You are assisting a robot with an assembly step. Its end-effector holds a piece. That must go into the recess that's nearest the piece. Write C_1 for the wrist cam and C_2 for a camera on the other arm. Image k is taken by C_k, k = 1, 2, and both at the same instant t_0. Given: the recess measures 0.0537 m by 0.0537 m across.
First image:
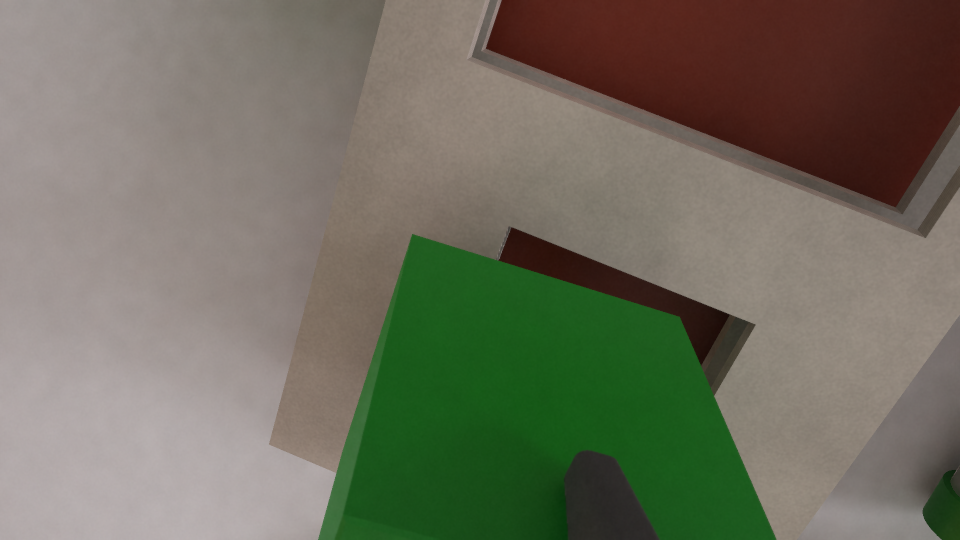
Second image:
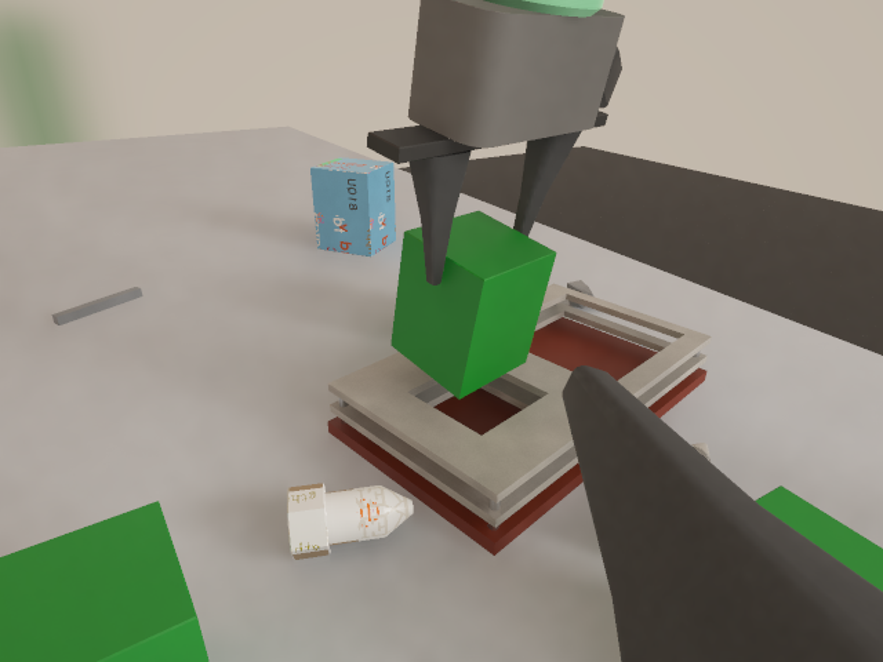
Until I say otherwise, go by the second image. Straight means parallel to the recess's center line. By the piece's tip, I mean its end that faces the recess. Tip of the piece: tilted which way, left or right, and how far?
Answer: 8° to the left
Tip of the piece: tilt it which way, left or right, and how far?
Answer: 8° to the right
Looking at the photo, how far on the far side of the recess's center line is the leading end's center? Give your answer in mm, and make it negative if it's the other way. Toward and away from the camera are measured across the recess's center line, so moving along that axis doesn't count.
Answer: 11.6
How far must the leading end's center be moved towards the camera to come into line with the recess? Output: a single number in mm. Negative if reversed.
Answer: 11.6
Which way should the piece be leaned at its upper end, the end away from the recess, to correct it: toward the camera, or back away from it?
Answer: Back away from it
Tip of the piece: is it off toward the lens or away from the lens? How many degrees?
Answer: Away from the lens, 8°
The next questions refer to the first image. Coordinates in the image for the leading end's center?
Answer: (502, 385)
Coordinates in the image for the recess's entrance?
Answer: (581, 378)
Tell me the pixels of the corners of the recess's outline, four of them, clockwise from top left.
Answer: (508, 225), (755, 324), (645, 512), (432, 423)
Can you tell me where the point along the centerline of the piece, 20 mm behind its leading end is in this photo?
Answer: (502, 452)
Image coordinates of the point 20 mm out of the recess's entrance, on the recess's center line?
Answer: (573, 430)
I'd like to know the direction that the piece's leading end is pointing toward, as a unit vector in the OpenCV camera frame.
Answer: [0.02, -0.45, 0.89]
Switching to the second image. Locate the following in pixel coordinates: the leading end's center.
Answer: (458, 354)
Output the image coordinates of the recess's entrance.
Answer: (478, 392)
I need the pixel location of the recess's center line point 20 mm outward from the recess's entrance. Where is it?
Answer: (479, 360)
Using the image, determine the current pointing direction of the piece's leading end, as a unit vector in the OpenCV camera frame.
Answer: [-0.14, 0.81, 0.57]
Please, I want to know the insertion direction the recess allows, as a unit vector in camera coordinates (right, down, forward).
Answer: [0.00, 0.89, 0.45]
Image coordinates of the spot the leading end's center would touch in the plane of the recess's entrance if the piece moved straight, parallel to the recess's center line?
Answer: (458, 380)
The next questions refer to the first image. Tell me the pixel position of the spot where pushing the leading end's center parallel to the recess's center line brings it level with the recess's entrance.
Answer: (515, 346)
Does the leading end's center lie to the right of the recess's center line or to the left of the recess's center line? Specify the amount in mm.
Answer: 15.6 mm left
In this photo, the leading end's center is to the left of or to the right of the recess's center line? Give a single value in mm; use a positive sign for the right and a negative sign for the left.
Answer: -15.6
